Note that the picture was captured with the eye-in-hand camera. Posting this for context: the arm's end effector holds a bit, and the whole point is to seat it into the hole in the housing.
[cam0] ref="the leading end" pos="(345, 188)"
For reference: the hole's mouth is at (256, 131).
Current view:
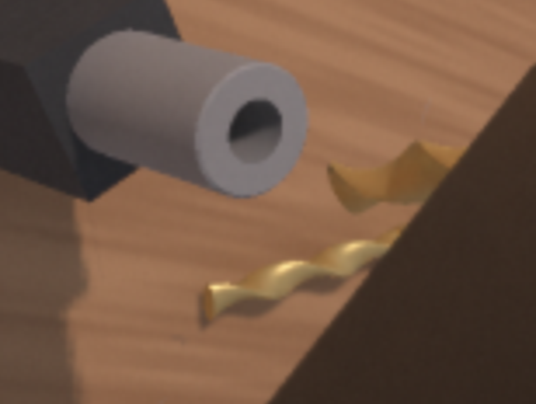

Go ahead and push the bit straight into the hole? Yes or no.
No. Swing the bit's back end 16 deg toward the bottom of the picture and 15 deg to the far side, pivoting on its leading end. Shift the bit 3 mm toward the top of the picture and 1 mm to the far side. Then slide it straight in.
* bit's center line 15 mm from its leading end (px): (426, 170)
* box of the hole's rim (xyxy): [228, 98, 282, 164]
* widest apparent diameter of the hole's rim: 67 px
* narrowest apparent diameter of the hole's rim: 52 px
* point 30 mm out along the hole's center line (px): (442, 185)
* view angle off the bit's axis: 33 deg
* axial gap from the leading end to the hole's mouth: 17 mm
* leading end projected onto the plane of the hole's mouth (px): (241, 156)
